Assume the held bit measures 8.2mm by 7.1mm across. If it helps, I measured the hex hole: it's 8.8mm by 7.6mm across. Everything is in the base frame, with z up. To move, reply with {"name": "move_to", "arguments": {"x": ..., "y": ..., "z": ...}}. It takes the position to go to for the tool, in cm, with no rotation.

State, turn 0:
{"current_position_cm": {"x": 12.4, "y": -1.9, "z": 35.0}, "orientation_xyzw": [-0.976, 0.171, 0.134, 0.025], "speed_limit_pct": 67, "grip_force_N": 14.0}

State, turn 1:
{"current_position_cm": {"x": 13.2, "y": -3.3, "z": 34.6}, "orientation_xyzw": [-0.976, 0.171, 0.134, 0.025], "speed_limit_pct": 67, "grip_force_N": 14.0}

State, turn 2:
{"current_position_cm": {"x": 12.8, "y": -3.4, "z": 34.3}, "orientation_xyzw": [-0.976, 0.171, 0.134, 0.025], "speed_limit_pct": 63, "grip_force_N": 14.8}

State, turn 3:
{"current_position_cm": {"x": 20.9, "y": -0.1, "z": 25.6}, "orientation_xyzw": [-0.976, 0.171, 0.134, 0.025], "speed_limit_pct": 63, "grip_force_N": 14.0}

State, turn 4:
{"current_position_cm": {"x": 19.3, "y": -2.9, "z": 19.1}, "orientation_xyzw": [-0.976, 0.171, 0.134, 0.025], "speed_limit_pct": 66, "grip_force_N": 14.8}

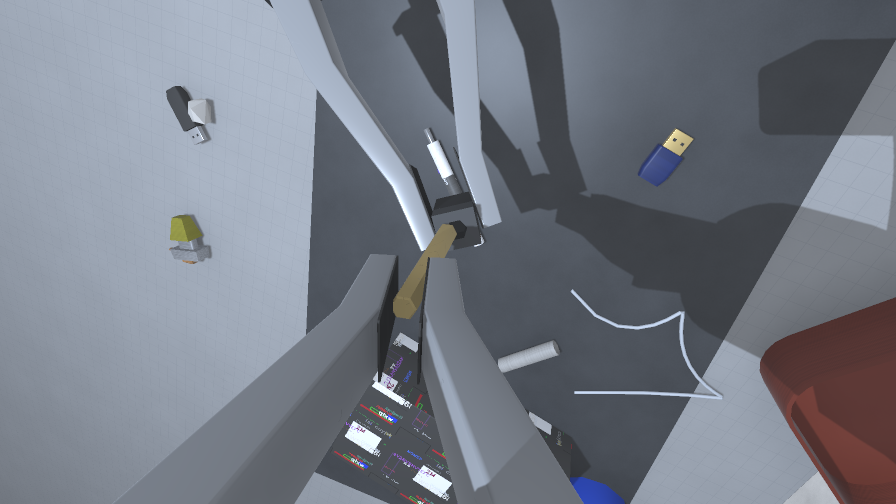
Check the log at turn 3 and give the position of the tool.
{"x": 20.9, "y": -0.1, "z": 25.6}
